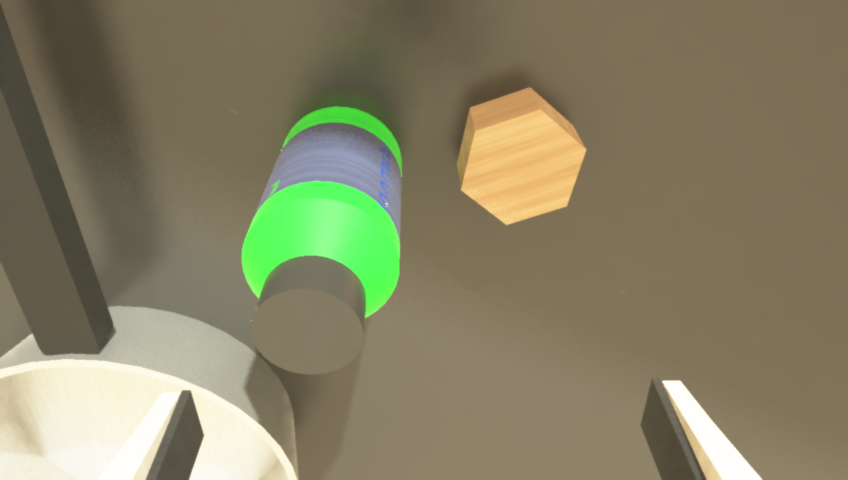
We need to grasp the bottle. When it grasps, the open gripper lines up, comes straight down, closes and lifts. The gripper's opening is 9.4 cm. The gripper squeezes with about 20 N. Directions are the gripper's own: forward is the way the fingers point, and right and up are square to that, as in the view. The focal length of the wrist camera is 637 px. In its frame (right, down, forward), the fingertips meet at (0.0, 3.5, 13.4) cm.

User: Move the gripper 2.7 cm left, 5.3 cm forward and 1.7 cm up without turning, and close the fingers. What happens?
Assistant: It slips out as the fingers close.

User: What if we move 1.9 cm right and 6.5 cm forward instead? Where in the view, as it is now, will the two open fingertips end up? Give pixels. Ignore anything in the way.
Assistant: (323, 241) and (639, 234)

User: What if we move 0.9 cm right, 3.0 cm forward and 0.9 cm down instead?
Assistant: (273, 347) and (637, 339)
